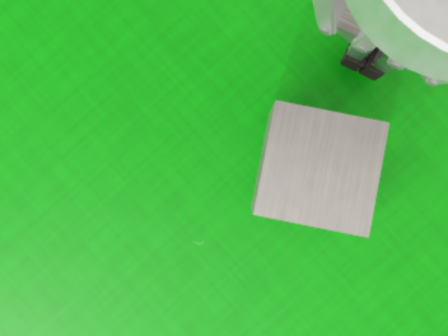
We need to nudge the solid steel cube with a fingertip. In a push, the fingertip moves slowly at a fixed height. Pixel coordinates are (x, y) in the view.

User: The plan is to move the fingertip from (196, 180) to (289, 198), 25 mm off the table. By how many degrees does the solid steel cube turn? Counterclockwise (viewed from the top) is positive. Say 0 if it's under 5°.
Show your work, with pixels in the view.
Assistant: In the view, it goes mostly right.
The center of mass is at (313, 168).
The push's line passes below the center of mass.
Pushing right, below the center of mass, turns it counterclockwise.
Answer: 26
